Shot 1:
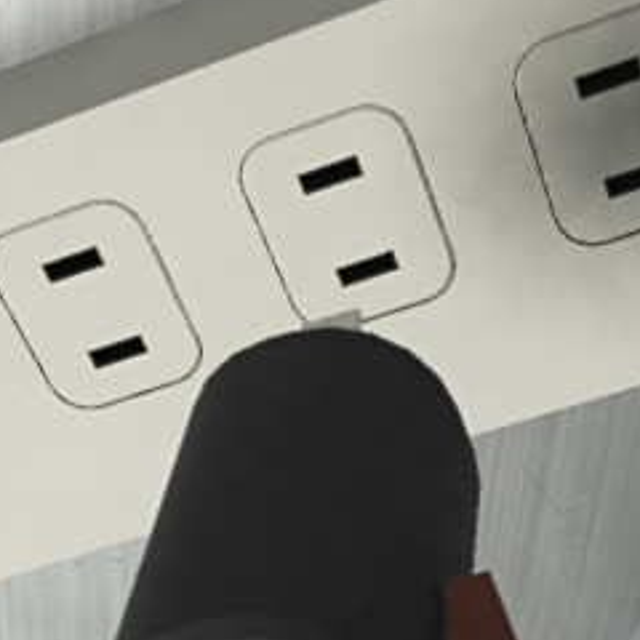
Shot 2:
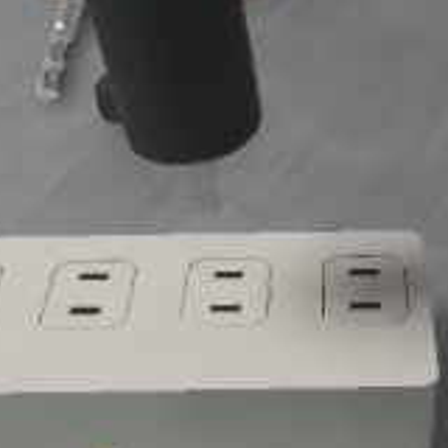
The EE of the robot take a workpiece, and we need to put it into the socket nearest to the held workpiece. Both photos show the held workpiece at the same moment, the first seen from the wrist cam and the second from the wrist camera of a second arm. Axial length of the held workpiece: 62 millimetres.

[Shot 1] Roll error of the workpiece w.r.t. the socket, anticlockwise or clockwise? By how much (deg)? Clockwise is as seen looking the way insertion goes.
0.0 degrees

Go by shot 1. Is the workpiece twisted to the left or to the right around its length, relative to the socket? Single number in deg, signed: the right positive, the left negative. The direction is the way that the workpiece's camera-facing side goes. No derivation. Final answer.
0.0

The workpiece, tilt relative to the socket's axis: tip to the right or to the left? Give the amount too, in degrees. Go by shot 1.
5.0 degrees right

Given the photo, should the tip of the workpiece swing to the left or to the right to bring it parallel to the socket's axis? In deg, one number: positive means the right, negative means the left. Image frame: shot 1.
-5.0

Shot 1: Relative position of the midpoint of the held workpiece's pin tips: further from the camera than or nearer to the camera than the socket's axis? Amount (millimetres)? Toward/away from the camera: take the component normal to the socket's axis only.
3 mm further

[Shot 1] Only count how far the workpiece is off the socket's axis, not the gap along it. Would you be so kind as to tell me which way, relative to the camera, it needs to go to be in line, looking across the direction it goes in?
Toward the camera

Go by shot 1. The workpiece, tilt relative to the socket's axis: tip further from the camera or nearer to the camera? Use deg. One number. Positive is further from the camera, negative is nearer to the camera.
-1.5

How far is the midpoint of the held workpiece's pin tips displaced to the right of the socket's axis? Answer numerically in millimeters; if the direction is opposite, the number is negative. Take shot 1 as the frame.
1

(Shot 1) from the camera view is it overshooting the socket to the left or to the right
to the right

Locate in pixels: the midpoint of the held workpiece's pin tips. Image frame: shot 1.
[354, 370]

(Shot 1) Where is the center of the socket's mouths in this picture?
[349, 223]

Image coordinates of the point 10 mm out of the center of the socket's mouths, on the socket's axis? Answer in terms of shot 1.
[347, 260]

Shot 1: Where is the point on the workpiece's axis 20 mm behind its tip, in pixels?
[332, 476]

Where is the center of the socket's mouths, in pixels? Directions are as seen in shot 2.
[227, 291]

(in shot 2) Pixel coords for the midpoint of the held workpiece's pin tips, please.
[212, 195]

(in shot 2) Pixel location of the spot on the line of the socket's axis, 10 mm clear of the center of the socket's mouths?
[222, 258]

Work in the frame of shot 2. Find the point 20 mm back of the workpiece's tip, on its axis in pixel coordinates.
[193, 111]

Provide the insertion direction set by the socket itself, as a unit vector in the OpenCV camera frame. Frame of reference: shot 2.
[0.01, 0.67, 0.74]

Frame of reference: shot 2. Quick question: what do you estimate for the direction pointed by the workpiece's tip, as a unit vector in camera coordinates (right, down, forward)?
[0.10, 0.67, 0.73]

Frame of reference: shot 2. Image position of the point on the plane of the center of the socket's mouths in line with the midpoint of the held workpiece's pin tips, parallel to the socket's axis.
[226, 299]

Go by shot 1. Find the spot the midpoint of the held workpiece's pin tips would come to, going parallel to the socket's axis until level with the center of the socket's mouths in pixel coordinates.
[358, 246]
